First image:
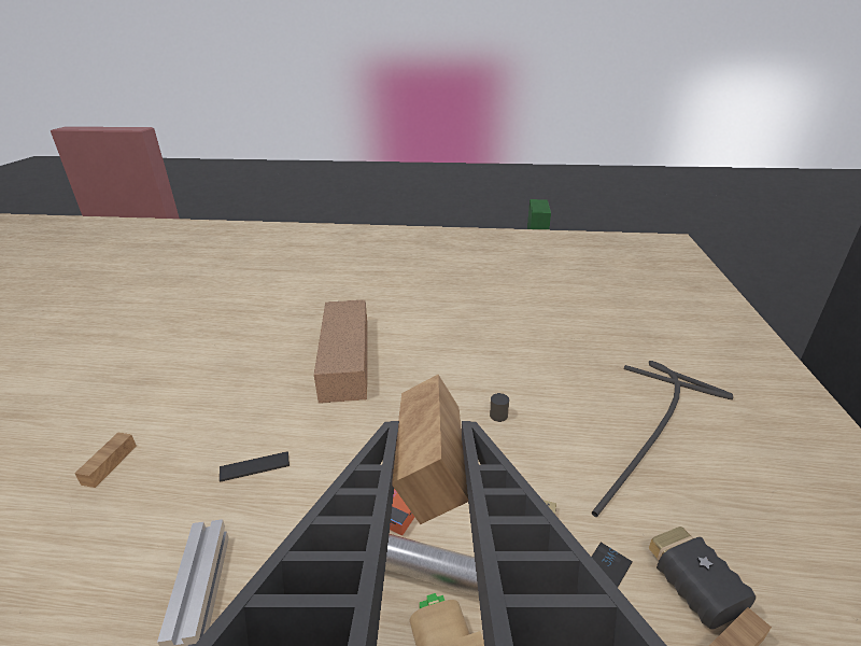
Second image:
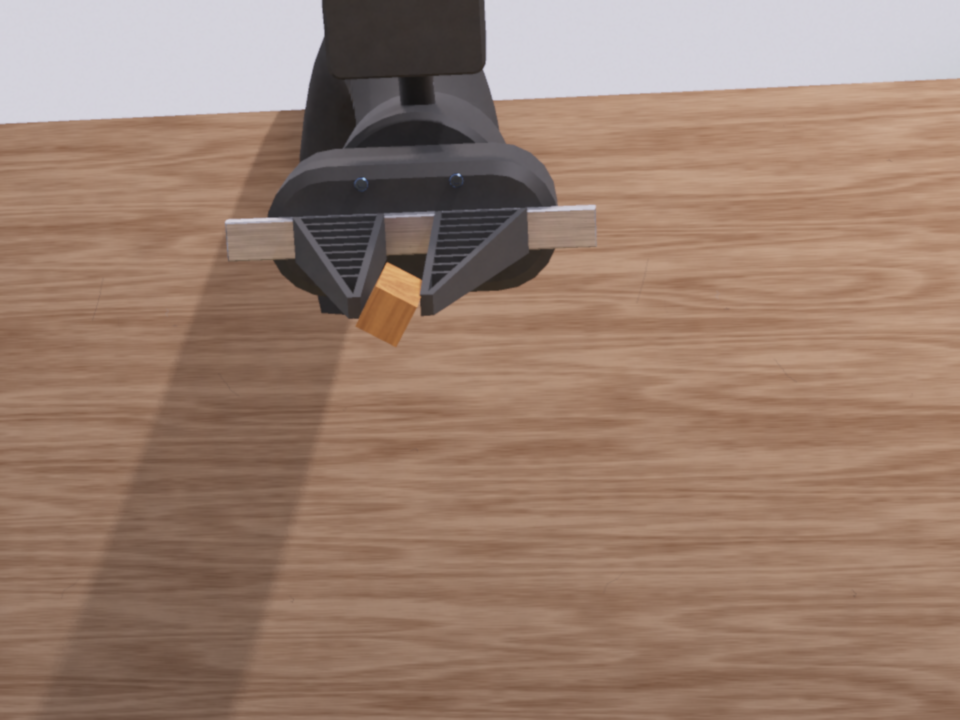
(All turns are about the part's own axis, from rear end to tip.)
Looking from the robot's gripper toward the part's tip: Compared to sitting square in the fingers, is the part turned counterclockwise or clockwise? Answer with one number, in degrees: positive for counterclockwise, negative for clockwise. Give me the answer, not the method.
29.9

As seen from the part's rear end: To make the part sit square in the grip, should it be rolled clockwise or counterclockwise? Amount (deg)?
clockwise, 29.9 degrees

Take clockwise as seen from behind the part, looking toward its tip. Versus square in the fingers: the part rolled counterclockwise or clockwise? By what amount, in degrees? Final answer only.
counterclockwise, 29.9 degrees
